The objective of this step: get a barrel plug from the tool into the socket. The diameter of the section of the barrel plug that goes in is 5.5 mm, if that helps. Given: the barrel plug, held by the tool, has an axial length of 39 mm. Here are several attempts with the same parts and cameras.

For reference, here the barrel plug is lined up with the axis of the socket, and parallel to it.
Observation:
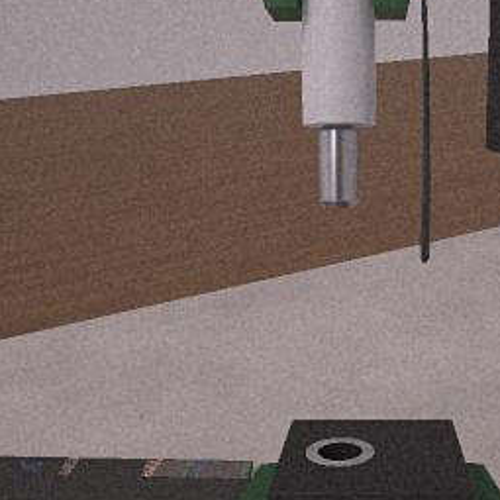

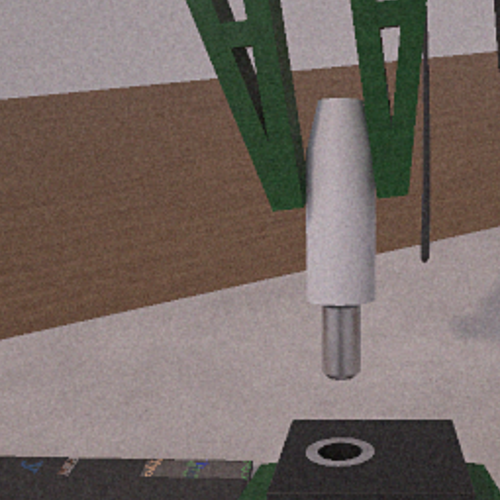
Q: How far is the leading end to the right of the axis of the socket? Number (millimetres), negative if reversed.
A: 0.2

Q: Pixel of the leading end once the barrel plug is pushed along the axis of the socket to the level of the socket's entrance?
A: (341, 443)

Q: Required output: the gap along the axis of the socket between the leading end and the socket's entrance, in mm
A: 9.8 mm

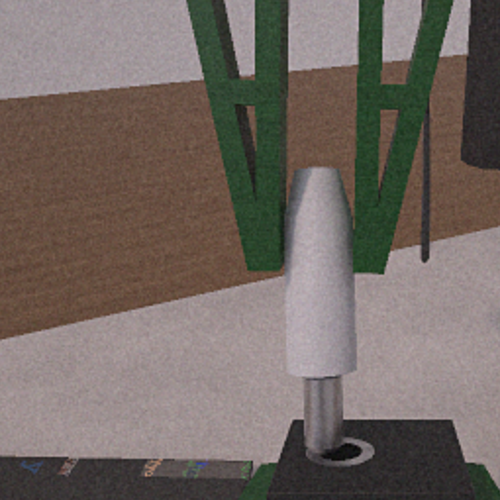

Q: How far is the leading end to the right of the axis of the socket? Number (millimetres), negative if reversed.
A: -2.2

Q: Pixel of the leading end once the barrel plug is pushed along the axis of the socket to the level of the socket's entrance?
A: (324, 451)

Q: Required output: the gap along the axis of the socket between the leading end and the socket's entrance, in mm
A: 0.3 mm
